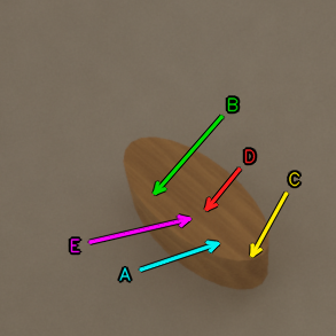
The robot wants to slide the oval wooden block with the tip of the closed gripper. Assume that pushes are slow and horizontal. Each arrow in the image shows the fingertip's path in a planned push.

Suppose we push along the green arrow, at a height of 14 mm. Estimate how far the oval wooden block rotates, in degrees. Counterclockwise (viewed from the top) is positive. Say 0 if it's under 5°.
26
